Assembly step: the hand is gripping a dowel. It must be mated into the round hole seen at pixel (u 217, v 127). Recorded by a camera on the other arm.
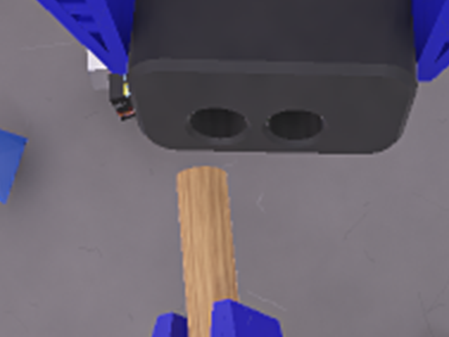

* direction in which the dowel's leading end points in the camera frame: [-0.11, -0.97, 0.23]
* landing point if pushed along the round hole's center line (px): (202, 164)
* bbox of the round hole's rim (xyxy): [189, 111, 245, 142]
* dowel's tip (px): (201, 176)
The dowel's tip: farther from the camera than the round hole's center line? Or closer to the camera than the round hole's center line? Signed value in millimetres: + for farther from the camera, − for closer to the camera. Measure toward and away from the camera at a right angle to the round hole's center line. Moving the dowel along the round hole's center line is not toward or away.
16.0
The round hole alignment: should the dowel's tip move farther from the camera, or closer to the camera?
closer
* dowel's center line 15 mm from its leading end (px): (206, 237)
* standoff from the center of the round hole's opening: 3.2 mm
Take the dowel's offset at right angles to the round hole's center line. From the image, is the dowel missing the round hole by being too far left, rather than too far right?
Yes
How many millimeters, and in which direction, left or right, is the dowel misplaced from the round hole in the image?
3.0 mm, left
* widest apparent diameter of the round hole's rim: 56 px
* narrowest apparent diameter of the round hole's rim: 31 px
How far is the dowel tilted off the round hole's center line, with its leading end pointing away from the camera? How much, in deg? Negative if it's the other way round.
-8
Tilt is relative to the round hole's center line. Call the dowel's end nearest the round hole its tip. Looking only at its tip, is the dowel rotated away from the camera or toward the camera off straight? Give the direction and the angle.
Toward the camera, 8°
